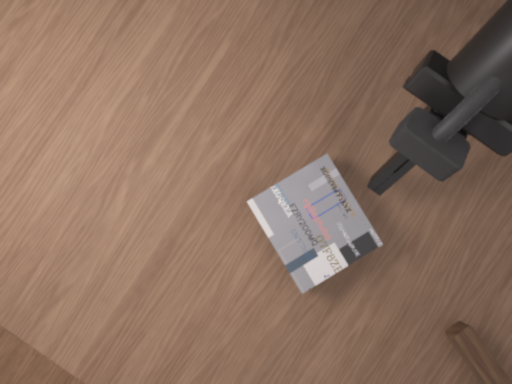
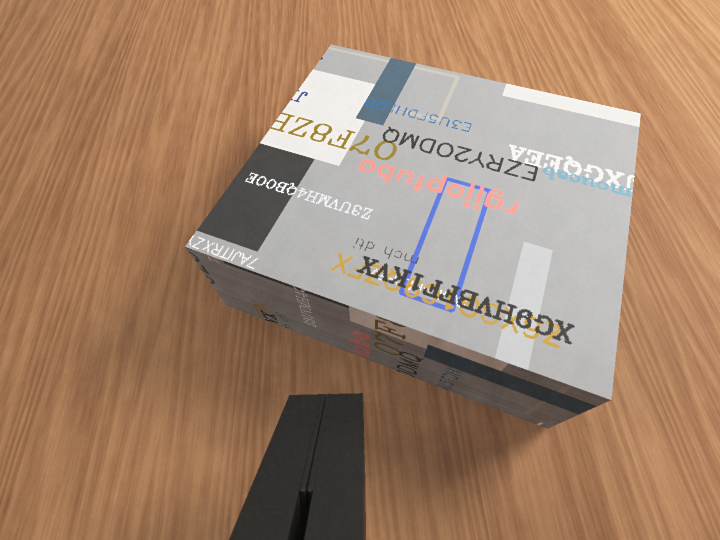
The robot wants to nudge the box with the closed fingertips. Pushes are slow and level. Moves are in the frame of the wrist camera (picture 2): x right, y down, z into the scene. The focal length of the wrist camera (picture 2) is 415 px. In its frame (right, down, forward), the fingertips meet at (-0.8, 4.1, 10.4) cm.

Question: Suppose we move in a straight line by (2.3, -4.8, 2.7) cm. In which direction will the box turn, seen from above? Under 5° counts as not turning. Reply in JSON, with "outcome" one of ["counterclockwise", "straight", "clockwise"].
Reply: {"outcome": "straight"}
